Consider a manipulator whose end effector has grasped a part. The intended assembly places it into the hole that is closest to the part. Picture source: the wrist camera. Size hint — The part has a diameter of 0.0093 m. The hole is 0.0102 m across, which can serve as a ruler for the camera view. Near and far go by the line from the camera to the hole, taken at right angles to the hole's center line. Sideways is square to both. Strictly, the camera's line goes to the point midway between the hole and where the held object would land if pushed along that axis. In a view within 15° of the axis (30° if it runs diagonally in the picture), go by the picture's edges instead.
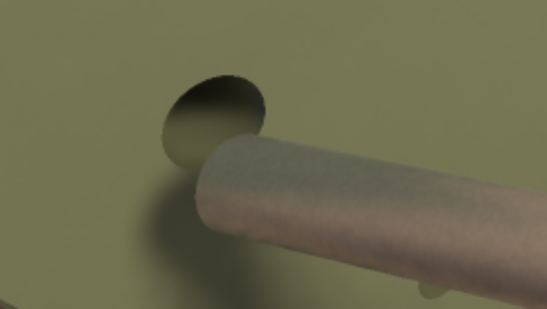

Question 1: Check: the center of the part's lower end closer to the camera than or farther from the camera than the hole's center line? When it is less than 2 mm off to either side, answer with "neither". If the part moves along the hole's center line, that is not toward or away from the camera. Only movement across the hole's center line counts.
neither

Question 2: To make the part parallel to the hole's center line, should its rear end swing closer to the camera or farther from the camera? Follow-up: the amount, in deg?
Closer, 1 degree

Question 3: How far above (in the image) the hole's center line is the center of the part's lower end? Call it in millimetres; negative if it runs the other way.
-2.7

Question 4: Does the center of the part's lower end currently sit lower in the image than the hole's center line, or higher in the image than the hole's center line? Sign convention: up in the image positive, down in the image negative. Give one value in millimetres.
-2.7

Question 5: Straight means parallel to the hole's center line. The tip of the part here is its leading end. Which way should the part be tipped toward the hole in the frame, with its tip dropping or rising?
rising
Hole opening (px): [214, 123]
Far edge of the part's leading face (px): [254, 202]
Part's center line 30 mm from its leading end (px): [469, 234]
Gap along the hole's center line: 9.6 mm
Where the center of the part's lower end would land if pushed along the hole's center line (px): [190, 142]
